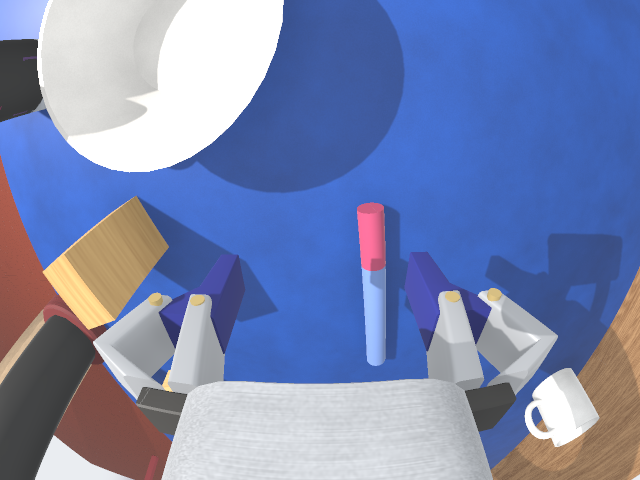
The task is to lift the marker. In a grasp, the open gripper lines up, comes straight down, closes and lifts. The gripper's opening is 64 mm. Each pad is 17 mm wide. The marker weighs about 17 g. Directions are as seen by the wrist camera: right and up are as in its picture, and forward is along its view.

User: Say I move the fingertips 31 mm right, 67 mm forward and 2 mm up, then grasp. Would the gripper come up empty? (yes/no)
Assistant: yes
